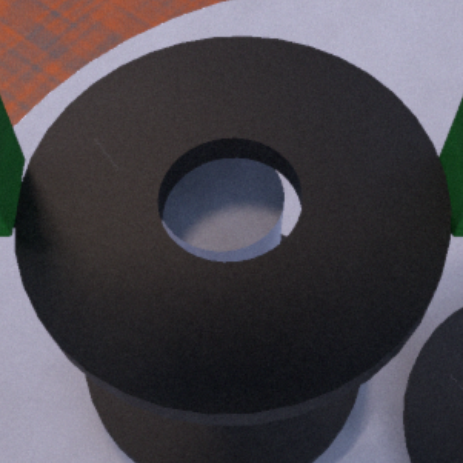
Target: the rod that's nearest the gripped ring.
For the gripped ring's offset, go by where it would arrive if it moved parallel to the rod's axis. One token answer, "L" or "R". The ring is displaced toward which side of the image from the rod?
R
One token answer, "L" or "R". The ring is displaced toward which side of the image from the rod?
R
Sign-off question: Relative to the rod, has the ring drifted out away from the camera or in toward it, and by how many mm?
In toward the camera, 5.0 mm
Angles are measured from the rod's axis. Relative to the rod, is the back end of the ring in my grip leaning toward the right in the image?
No
